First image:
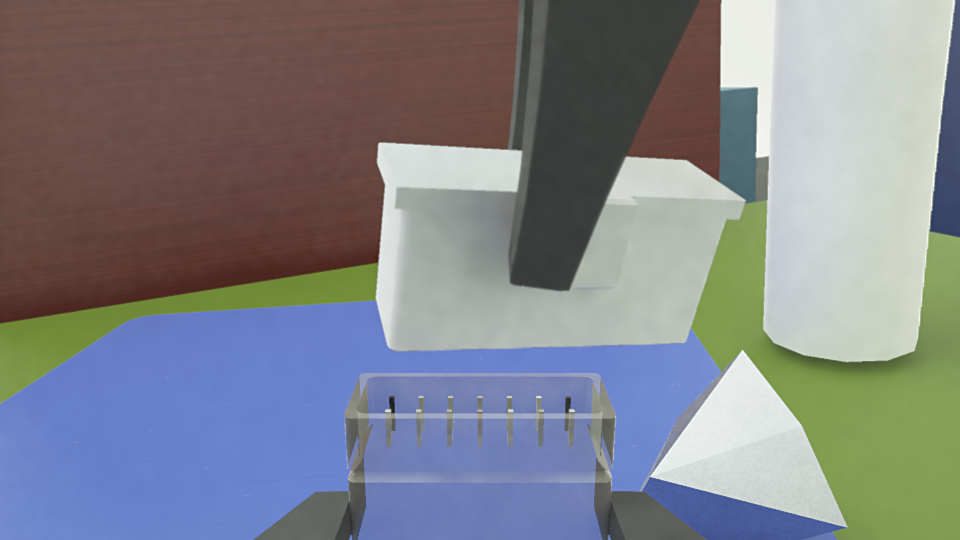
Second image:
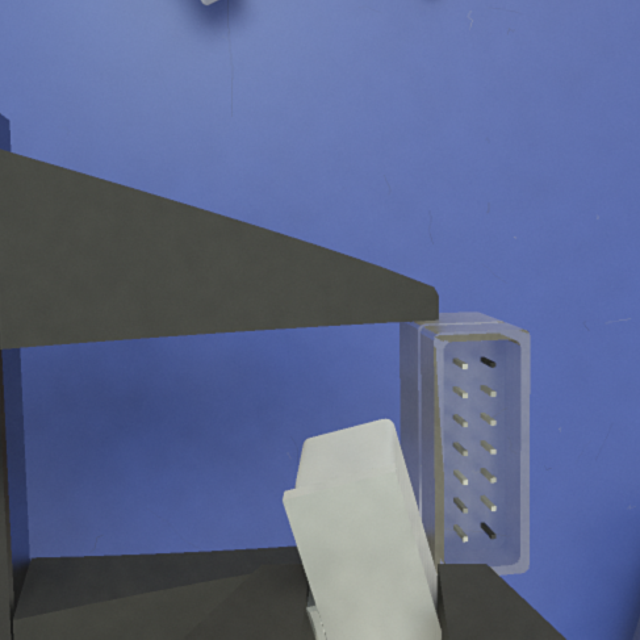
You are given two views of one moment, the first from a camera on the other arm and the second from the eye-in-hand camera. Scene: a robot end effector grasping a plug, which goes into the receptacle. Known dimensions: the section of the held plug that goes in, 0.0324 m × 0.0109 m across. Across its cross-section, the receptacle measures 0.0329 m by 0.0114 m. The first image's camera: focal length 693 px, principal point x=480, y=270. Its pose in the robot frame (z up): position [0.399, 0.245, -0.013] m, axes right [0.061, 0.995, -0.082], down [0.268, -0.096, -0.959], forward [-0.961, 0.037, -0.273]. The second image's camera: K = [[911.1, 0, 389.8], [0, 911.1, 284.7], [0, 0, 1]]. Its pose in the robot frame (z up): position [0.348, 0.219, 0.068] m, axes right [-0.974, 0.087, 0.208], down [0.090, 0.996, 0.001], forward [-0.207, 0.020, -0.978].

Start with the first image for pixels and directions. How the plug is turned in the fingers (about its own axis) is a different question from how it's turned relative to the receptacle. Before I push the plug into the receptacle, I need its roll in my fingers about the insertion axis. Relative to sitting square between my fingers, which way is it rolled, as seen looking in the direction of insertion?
Counterclockwise

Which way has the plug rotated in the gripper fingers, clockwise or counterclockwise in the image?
Counterclockwise

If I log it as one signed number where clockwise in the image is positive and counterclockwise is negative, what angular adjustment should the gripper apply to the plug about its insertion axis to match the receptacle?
15°

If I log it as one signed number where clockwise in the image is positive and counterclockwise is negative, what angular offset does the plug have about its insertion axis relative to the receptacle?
-15°

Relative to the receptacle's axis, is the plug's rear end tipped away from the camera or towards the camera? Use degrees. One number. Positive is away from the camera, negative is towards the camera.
-11

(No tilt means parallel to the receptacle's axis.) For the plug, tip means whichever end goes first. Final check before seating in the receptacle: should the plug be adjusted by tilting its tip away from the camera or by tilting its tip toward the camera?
It should be adjusted by tilting its tip 11° toward the camera.

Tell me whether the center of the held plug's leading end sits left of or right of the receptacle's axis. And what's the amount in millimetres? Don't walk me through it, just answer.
Right, 6.2 mm

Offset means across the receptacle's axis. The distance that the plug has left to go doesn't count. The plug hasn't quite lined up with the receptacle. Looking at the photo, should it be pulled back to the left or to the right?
It should be pulled back to the left.

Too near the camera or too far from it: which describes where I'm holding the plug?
Too near the camera.

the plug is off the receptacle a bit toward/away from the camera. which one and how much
toward, 17.8 mm
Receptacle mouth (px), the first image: x=480, y=393
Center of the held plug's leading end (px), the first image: x=532, y=320
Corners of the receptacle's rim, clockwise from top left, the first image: x=368, y=376, x=591, y=376, x=605, y=413, x=354, y=413
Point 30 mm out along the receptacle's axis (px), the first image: x=480, y=179
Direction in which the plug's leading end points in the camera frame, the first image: [-0.14, 0.88, 0.45]
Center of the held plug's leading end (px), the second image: x=382, y=550
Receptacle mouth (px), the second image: x=482, y=455
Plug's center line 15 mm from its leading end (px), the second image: x=384, y=624
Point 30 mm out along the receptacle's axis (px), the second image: x=565, y=528
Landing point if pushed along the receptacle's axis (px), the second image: x=357, y=503
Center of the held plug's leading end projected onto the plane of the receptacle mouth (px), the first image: x=528, y=464
